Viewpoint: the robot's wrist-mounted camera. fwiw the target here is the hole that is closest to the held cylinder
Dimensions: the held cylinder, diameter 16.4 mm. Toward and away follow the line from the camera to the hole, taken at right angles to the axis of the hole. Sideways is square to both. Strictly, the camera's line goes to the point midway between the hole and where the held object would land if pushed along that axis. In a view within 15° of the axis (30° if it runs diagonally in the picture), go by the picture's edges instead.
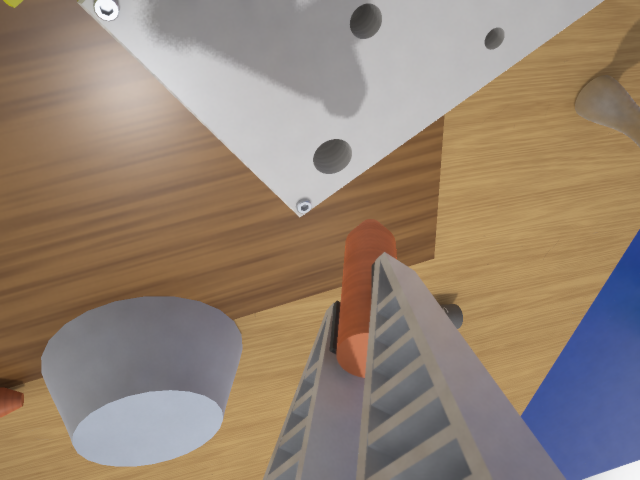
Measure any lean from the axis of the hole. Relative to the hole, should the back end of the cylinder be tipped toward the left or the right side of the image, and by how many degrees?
Toward the right side, 16 degrees
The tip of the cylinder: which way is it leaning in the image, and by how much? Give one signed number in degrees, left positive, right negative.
-16°
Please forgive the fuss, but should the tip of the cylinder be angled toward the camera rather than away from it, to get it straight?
Yes
